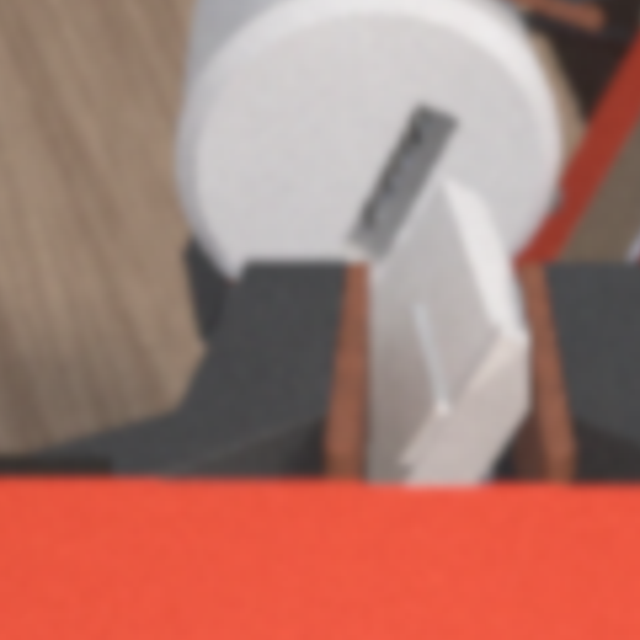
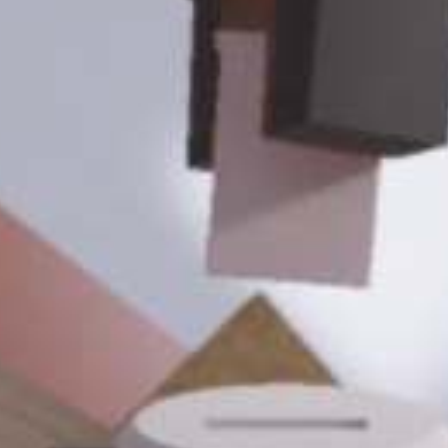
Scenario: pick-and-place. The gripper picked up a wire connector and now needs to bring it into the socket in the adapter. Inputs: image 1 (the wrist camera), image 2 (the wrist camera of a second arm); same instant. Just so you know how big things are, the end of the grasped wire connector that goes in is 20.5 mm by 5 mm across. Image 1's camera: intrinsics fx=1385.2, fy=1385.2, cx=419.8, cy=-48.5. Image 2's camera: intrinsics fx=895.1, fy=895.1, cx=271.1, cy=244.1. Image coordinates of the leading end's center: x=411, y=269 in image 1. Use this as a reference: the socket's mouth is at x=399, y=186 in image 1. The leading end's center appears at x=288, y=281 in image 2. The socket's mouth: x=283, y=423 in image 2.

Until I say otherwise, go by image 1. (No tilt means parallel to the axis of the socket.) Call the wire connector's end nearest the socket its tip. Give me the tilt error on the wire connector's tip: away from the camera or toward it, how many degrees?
Away from the camera, 4°
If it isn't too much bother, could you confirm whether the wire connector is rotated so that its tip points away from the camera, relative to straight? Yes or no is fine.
Yes
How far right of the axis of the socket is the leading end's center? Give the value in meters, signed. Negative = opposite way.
-0.0001
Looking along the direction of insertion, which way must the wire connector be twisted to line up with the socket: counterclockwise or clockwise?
counterclockwise
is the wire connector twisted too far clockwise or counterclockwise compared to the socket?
clockwise
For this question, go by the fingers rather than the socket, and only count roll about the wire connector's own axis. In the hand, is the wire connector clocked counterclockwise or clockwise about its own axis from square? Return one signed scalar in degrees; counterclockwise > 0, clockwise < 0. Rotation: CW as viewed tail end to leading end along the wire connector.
-30
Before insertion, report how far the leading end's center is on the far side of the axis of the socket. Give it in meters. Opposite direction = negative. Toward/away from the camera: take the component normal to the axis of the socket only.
-0.0009
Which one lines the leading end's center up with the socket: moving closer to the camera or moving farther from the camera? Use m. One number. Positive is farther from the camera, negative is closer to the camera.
0.0009
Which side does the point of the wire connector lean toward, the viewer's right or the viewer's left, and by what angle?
The viewer's left, 3°
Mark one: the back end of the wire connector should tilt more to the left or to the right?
left
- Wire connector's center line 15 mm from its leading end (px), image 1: x=433, y=352
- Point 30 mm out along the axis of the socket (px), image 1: x=426, y=351
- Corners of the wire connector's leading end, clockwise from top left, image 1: x=442, y=176, x=484, y=197, x=381, y=358, x=339, y=340
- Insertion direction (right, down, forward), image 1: [-0.10, -0.35, 0.93]
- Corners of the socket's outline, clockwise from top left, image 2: x=200, y=417, x=364, y=417, x=369, y=428, x=197, y=428
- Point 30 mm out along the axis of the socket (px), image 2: x=283, y=182
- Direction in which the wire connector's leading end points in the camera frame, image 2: [-0.08, 1.00, 0.06]
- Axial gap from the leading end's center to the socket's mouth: 0.0178 m
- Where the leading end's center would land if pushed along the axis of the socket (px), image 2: x=288, y=422
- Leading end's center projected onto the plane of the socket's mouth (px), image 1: x=396, y=180
